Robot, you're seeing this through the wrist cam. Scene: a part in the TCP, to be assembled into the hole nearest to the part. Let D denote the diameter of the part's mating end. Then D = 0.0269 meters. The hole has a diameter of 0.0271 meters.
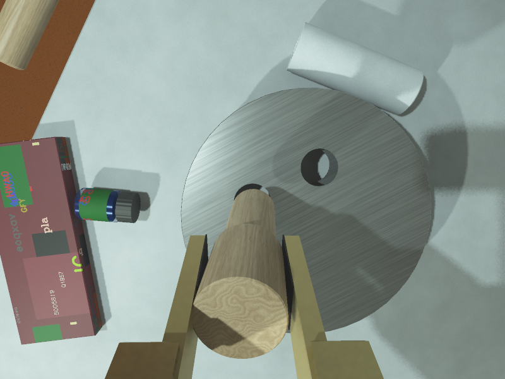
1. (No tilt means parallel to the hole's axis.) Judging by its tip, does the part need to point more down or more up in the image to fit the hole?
down

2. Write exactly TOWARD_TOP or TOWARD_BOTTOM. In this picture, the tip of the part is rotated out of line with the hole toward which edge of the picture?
TOWARD_TOP

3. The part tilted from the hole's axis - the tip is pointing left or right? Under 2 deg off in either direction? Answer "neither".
Right

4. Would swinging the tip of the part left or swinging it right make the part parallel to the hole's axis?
Left

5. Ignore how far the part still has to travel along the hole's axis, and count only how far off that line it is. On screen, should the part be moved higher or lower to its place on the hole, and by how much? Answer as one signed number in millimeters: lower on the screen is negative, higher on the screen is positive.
-1.1 mm

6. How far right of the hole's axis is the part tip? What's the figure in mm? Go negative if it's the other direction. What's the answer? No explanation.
0.0

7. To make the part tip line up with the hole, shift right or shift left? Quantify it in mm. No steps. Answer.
0.0 mm

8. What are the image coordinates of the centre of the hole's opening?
[252, 202]

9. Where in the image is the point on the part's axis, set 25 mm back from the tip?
[251, 223]

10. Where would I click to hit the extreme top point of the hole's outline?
[252, 183]

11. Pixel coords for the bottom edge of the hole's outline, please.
[252, 220]

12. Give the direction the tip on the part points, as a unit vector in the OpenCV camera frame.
[0.05, -0.30, 0.95]

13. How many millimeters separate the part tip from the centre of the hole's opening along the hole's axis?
Can't tell exactly when looking along the axis: roughly 11 to 36 mm. A side view would help.

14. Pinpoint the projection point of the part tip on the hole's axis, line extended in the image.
[253, 209]

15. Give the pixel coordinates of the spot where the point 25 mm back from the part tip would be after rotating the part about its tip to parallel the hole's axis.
[254, 216]

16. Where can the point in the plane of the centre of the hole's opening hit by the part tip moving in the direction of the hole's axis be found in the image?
[252, 200]
